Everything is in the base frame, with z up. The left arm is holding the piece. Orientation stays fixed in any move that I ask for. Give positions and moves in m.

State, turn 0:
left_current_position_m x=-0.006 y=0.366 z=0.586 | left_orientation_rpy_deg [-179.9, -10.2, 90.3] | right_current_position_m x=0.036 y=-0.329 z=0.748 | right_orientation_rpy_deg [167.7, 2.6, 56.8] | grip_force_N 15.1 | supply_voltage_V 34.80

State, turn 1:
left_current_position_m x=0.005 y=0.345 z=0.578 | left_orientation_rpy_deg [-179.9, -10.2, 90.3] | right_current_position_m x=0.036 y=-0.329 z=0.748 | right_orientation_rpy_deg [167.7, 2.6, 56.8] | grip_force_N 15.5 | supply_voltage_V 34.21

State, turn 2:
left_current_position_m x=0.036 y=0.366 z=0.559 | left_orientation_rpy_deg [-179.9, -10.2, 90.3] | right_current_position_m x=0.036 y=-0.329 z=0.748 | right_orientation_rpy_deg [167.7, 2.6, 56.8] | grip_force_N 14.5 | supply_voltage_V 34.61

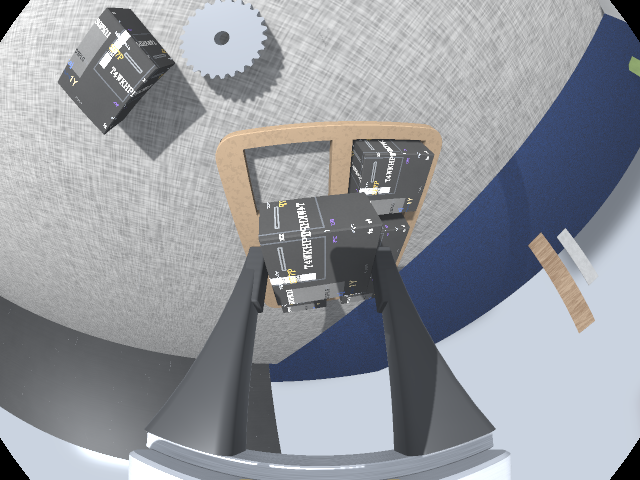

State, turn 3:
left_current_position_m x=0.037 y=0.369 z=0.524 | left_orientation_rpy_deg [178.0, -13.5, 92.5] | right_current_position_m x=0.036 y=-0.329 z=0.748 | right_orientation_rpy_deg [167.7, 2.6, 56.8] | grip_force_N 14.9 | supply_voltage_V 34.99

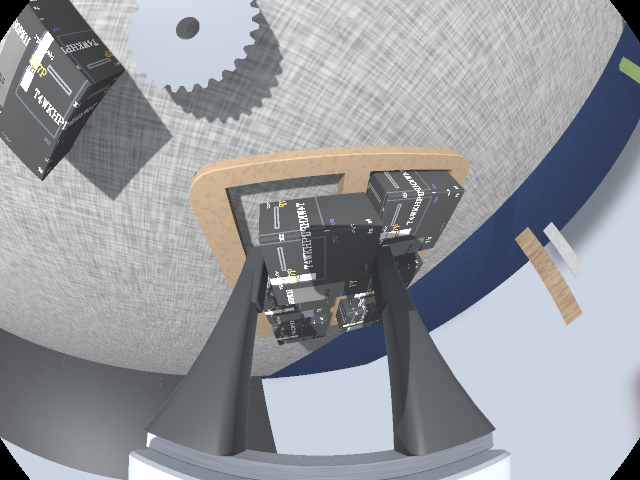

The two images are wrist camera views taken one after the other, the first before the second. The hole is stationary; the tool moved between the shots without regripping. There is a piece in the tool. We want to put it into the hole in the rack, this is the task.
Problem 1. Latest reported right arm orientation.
[167.7, 2.6, 56.8]
